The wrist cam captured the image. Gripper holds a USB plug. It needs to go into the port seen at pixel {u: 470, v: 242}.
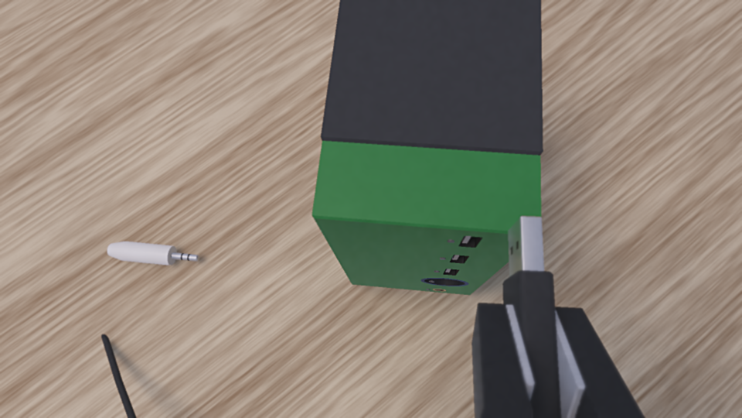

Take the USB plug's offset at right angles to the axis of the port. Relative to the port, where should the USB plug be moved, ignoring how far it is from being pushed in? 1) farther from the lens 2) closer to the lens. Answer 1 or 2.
1
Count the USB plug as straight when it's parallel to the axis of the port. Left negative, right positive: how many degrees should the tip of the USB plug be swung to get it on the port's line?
2°
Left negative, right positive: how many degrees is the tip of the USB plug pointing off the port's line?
-2°
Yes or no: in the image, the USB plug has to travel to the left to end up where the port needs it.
Yes
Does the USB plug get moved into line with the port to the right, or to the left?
left
